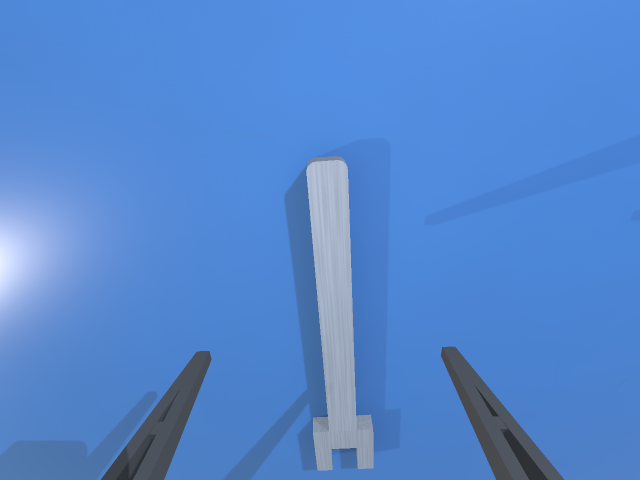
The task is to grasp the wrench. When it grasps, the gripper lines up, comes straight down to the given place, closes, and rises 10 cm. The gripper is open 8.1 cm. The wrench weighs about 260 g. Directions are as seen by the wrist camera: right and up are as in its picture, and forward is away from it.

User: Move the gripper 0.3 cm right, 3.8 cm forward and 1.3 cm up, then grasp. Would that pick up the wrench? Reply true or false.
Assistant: true

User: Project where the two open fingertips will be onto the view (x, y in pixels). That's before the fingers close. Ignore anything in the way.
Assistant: [245, 297] and [415, 294]

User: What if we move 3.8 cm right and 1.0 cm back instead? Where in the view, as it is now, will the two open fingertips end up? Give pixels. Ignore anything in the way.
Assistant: [319, 366] and [573, 362]

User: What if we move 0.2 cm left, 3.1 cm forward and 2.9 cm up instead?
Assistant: [229, 265] and [409, 261]

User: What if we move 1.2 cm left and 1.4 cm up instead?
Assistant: [176, 315] and [407, 310]

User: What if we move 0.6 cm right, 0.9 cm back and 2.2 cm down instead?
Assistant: [218, 434] and [470, 430]
